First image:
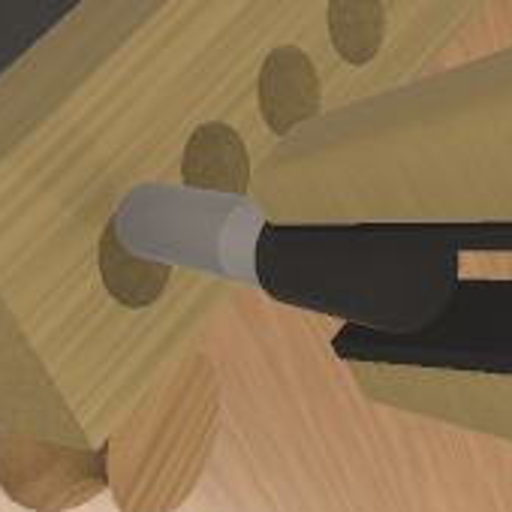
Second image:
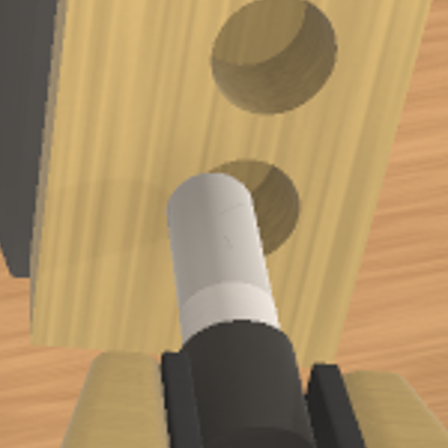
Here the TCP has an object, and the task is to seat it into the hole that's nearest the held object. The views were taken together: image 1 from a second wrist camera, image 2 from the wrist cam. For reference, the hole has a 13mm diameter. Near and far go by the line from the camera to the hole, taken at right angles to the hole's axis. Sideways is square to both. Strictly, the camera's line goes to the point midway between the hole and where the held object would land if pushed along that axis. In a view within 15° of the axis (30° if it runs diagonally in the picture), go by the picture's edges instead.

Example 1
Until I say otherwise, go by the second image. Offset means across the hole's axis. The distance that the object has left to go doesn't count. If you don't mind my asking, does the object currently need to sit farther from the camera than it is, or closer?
farther

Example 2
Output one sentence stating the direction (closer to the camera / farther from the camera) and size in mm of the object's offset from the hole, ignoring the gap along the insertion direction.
The object is 4 mm closer to the camera.

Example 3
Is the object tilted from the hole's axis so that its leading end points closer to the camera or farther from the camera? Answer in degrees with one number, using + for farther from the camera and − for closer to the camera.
-13

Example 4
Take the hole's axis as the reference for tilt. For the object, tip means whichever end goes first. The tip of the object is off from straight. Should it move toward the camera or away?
away
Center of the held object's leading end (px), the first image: (143, 218)
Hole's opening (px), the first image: (136, 256)
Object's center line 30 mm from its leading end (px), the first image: (347, 260)
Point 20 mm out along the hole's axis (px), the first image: (282, 258)
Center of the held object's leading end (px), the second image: (207, 202)
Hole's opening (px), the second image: (241, 212)
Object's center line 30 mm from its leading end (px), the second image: (242, 407)
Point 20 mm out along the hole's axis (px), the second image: (272, 301)
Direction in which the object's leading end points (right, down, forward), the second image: [0.05, -0.69, 0.72]
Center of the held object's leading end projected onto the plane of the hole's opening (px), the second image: (205, 194)
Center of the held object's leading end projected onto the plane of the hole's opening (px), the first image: (129, 218)

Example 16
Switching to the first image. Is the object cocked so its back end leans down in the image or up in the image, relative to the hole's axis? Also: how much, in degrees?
Down, 9 degrees

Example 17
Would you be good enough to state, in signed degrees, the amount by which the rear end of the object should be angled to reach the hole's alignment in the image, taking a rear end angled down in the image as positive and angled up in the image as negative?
-9°
